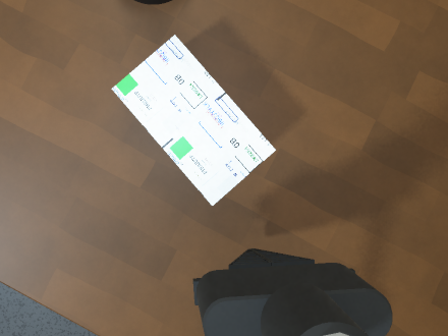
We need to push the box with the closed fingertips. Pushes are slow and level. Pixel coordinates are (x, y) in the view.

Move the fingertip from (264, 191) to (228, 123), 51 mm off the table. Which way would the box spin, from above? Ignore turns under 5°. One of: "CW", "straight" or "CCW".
CCW
